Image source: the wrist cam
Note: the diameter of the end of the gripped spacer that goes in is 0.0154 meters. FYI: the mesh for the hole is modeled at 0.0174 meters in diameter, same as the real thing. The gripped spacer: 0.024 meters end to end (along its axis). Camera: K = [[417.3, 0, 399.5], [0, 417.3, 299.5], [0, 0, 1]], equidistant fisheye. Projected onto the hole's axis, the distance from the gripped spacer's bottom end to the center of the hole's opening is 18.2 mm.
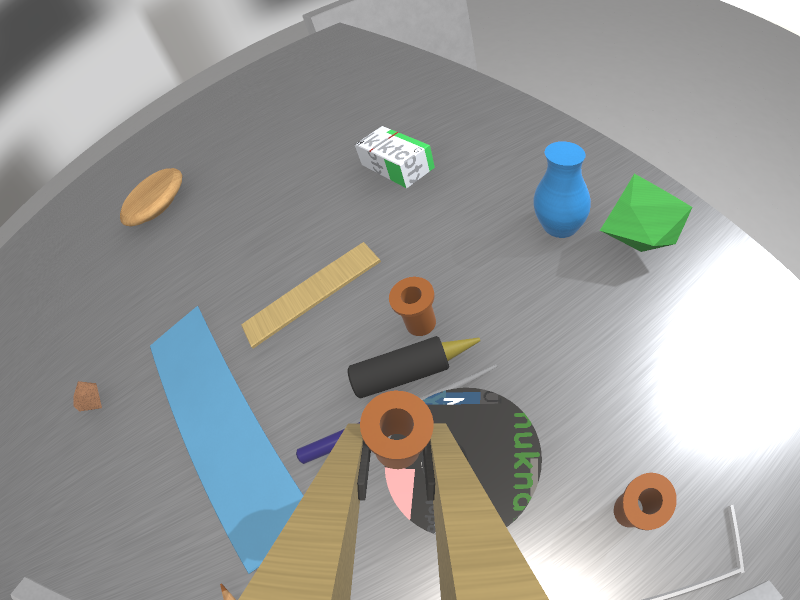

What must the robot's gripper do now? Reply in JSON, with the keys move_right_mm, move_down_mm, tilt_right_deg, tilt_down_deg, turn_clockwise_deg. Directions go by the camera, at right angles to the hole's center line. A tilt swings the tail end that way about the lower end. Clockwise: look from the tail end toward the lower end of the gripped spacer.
{"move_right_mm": 13.5, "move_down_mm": 1.9, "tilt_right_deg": -13, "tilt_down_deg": 1, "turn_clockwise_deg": 0}
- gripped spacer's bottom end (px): (397, 447)
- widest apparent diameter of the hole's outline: 47 px
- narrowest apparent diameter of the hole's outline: 44 px
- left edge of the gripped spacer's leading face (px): (374, 447)
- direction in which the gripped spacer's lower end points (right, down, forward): [0.00, 0.59, 0.81]
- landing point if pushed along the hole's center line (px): (408, 459)
